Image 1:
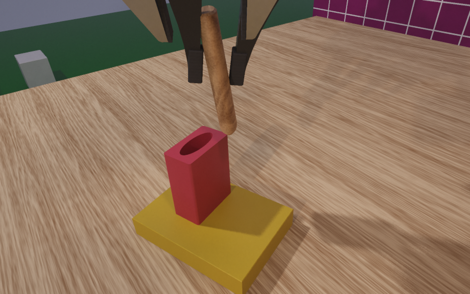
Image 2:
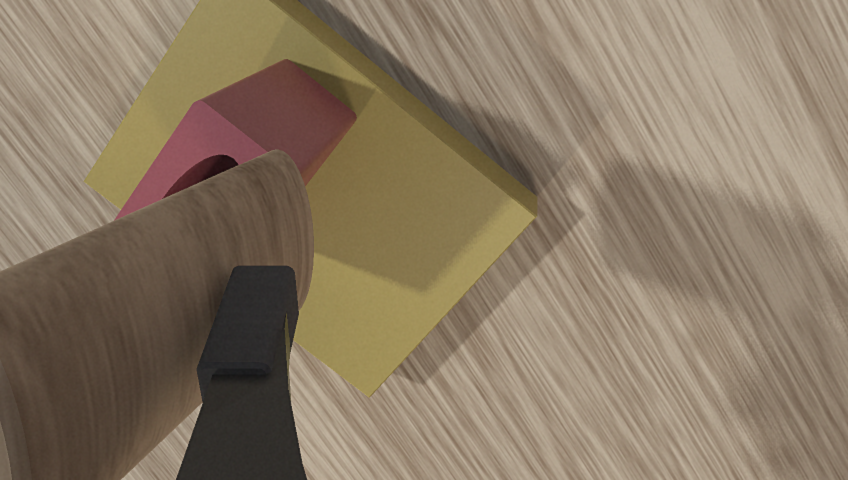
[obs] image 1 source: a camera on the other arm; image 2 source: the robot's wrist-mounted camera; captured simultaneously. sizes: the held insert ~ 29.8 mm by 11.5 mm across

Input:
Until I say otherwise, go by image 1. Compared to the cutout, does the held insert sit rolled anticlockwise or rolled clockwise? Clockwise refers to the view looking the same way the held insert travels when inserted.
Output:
anticlockwise
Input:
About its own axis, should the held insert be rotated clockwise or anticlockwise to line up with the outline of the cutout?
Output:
clockwise
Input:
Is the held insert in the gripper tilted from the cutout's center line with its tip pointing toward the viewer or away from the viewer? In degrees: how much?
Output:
toward, 3°
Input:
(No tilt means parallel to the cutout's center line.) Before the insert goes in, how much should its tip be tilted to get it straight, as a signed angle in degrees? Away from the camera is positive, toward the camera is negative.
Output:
+3°
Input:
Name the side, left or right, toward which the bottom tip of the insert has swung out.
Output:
right
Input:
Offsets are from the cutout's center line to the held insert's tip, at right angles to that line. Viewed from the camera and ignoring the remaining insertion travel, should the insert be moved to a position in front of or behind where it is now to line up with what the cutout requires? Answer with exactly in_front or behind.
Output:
in_front
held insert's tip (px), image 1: [228, 124]
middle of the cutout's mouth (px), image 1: [196, 143]
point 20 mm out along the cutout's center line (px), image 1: [193, 116]
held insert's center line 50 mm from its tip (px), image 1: [213, 48]
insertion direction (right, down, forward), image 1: [0.04, 0.82, 0.56]
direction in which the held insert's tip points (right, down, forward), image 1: [0.16, 0.84, 0.52]
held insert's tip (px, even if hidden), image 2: [284, 233]
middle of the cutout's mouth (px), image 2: [189, 218]
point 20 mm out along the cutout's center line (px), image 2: [141, 257]
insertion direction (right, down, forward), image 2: [0.13, -0.34, 0.93]
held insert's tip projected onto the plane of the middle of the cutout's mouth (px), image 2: [302, 213]
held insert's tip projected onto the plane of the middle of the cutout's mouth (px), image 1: [229, 139]
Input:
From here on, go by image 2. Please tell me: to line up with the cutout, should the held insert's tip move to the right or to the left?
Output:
left
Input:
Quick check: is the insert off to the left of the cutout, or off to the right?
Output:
It's off to the right.
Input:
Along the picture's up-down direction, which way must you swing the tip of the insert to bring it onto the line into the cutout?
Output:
Upward
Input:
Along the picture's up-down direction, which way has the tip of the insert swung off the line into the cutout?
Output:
Downward
